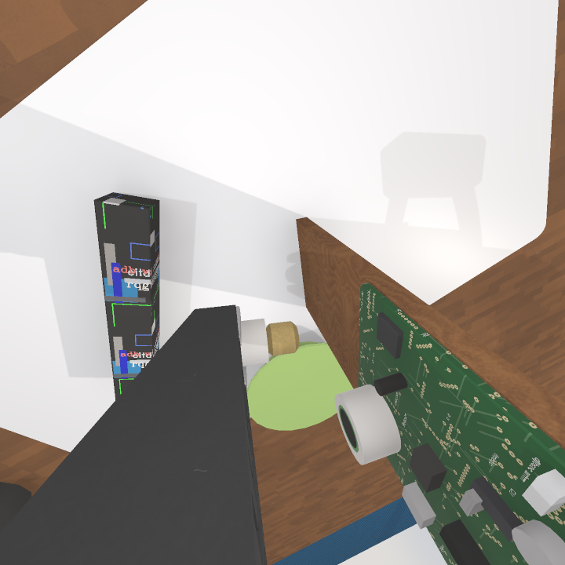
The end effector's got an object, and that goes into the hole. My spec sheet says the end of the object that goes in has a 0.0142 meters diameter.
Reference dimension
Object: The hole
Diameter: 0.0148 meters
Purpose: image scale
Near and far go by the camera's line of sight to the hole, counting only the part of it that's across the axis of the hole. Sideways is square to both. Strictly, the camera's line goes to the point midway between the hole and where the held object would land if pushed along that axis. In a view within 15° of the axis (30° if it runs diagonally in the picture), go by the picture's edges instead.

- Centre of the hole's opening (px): (347, 427)
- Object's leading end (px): (297, 336)
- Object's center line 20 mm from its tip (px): (252, 341)
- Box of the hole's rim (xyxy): [340, 408, 356, 448]
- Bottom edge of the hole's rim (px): (354, 448)
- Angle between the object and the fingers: 90 degrees
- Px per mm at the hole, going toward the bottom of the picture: 2.9
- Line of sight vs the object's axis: 80 degrees
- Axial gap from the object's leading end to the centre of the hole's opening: 10 mm
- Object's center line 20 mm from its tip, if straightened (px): (253, 348)
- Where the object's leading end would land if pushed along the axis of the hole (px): (317, 330)
